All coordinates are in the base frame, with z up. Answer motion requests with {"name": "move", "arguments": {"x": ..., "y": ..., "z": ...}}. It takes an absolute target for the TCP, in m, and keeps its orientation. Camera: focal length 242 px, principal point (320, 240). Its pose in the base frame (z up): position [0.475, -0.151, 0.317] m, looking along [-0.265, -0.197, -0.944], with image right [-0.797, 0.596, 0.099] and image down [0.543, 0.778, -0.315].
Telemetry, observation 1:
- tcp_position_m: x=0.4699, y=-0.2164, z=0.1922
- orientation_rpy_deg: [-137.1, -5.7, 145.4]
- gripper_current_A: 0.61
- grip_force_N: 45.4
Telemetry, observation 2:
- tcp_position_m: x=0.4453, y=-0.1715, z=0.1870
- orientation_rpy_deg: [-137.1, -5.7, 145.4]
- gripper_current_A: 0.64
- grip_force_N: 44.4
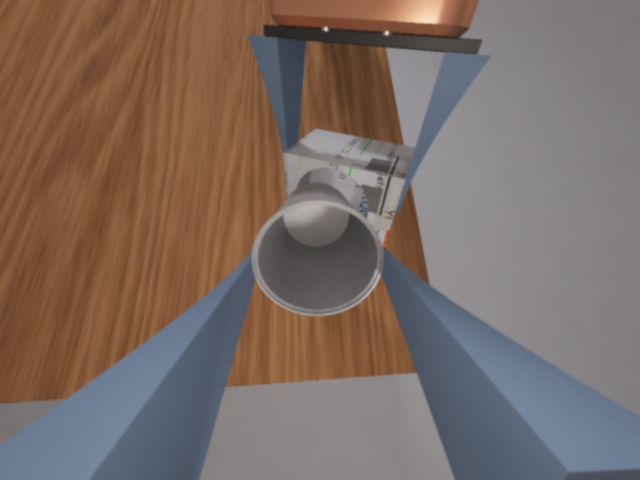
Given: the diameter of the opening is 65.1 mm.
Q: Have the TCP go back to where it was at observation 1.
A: {"name": "move", "arguments": {"x": 0.4699, "y": -0.2164, "z": 0.1922}}
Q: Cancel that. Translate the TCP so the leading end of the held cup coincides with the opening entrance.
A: {"name": "move", "arguments": {"x": 0.4266, "y": -0.1761, "z": 0.1787}}
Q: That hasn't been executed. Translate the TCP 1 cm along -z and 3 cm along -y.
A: {"name": "move", "arguments": {"x": 0.4453, "y": -0.2015, "z": 0.1770}}
